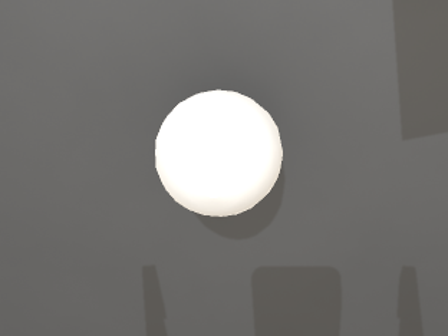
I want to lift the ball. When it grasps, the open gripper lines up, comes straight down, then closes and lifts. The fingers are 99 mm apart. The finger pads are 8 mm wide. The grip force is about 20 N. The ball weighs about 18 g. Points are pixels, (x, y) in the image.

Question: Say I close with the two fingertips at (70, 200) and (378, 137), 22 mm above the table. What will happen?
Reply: It's held firmly, and lifts cleanly.
